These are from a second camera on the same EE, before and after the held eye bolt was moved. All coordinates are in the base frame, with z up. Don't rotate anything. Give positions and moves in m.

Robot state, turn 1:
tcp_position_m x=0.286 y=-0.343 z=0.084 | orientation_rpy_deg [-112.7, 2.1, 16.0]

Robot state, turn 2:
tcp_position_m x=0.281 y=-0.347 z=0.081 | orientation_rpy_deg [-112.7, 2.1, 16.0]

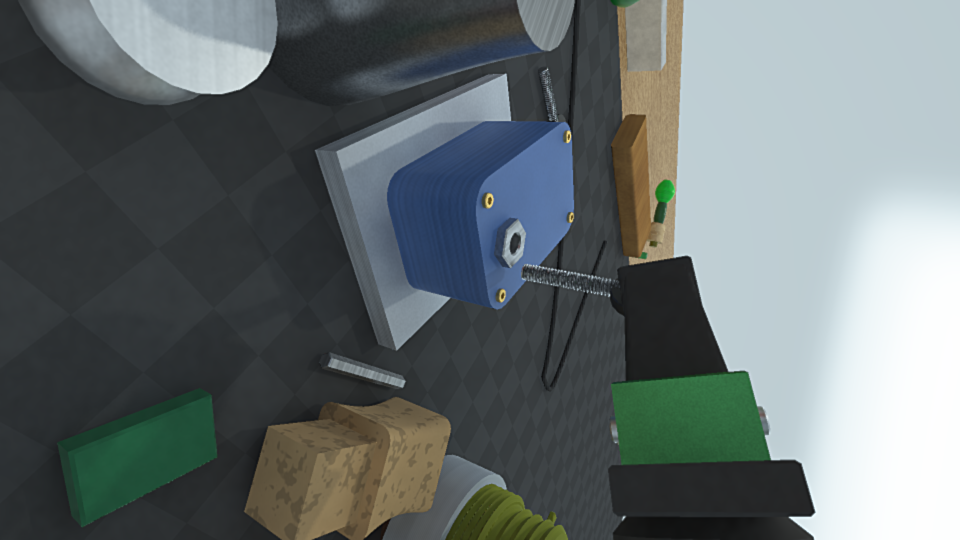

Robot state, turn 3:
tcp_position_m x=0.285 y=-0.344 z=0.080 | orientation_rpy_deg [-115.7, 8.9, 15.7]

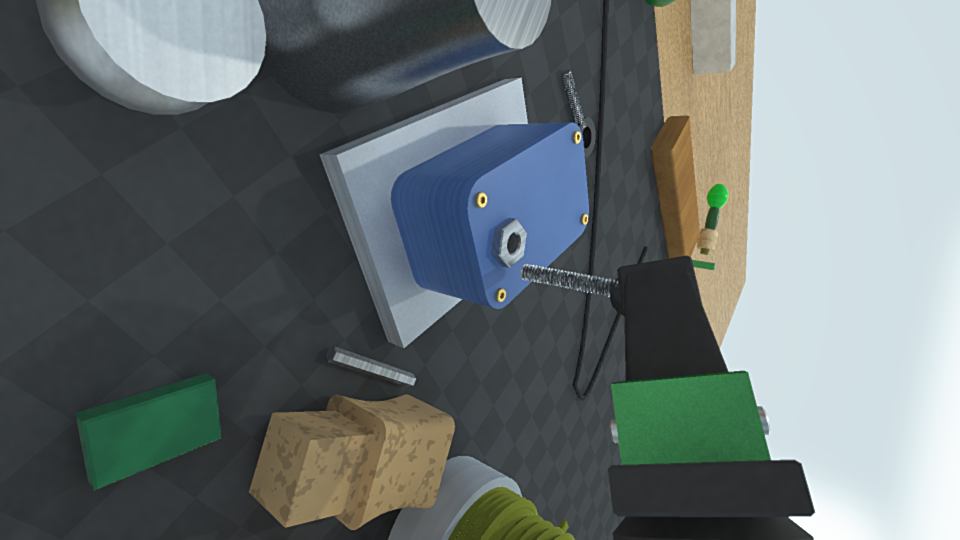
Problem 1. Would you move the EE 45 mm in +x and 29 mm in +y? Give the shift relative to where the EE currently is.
x=0.045 y=0.029 z=0.000
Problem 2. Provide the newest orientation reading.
[-115.7, 8.9, 15.7]
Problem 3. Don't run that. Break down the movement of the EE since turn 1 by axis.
x=-0.001 y=-0.001 z=-0.004
